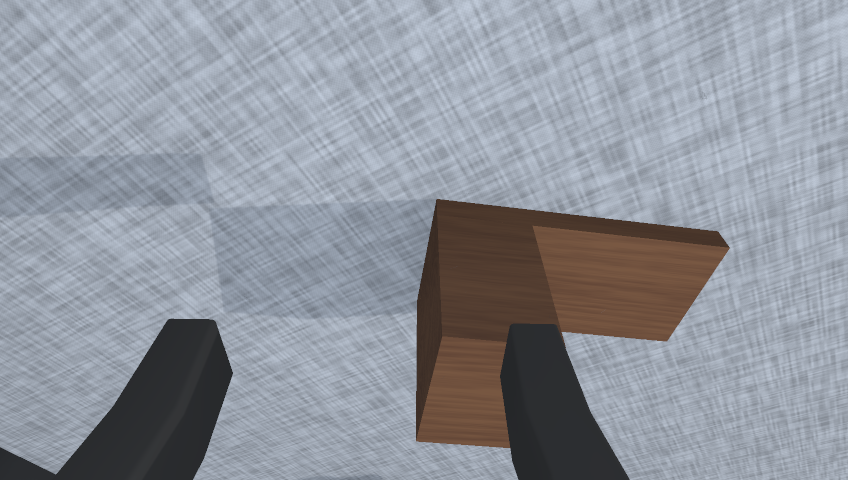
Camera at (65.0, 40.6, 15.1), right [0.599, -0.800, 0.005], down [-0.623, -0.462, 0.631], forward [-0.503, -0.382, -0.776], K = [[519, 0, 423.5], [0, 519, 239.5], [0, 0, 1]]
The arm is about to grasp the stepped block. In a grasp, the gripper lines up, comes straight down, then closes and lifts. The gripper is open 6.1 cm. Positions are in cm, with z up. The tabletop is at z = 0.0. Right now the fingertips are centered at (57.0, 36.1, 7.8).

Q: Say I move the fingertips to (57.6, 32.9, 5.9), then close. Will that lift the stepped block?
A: Yes.
